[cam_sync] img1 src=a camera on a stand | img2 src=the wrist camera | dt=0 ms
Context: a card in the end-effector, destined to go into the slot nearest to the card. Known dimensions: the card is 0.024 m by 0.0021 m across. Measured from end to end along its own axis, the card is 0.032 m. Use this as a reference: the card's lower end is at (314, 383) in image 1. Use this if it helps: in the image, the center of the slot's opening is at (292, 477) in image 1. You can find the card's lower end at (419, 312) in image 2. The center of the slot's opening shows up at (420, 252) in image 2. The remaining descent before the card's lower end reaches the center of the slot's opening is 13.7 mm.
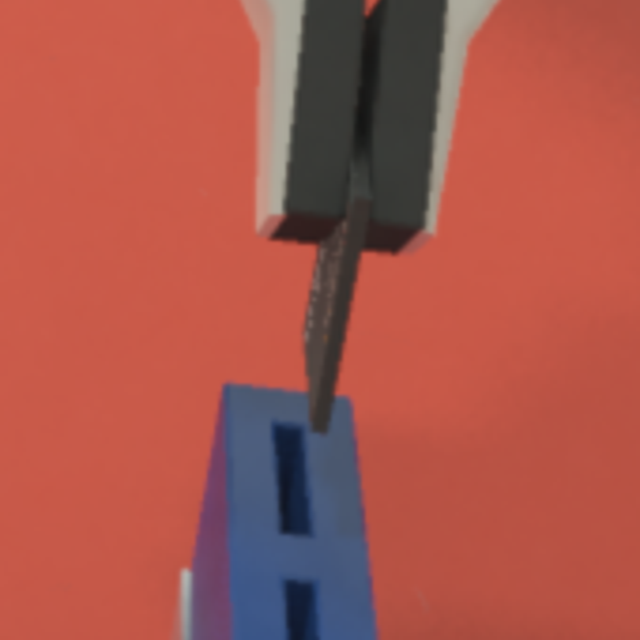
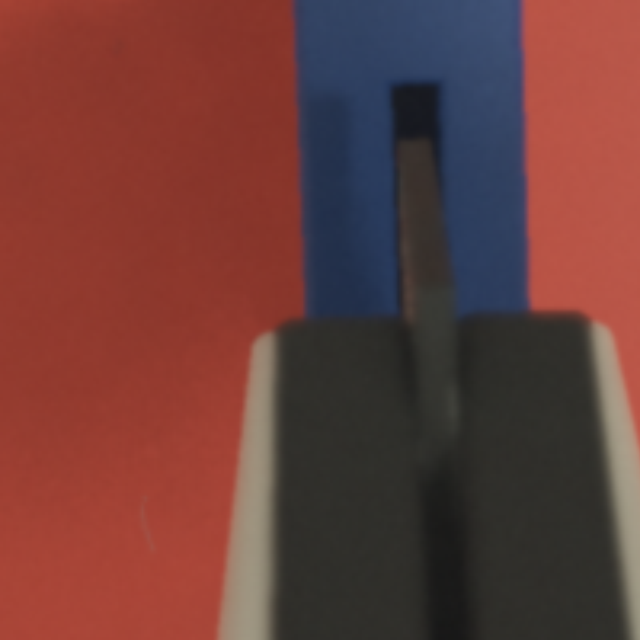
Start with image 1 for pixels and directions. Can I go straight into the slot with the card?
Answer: Yes. It's lined up and straight, so guide it straight in.
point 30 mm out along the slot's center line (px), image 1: (331, 266)
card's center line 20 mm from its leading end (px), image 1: (340, 239)
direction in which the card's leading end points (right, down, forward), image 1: [-0.13, 0.87, 0.47]
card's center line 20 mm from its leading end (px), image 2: (431, 426)
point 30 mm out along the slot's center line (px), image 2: (437, 400)
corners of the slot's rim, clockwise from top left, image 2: (390, 85), (439, 84), (449, 415), (401, 417)
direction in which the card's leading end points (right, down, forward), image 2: [0.00, -0.09, 1.00]
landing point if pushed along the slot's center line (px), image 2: (413, 253)
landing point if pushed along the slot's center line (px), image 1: (296, 477)
